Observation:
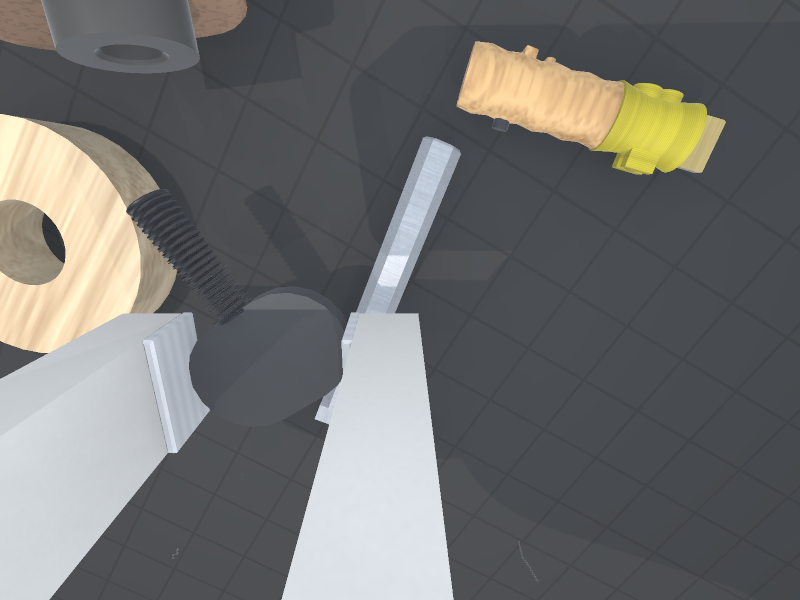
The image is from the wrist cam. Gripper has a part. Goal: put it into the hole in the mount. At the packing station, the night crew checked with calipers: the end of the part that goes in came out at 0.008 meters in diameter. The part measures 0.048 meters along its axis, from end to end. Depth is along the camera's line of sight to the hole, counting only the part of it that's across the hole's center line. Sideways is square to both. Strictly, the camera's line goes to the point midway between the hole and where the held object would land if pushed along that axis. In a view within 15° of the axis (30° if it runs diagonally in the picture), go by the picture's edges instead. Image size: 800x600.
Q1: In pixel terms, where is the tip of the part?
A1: (146, 200)

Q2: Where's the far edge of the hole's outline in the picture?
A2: (134, 64)

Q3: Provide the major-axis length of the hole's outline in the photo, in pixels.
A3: 66

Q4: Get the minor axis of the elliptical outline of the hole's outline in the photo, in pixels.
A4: 18

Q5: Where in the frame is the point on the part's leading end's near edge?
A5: (142, 195)

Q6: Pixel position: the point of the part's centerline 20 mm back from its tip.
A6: (220, 292)

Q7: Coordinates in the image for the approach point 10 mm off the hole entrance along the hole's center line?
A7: (149, 122)

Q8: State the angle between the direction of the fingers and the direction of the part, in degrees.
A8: 89

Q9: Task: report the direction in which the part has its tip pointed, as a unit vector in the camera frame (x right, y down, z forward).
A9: [-0.53, -0.81, -0.25]

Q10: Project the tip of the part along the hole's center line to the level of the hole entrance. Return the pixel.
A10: (108, 57)

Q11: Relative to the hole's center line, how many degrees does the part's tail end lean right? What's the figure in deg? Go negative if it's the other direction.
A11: +23

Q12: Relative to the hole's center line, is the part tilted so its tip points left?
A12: Yes
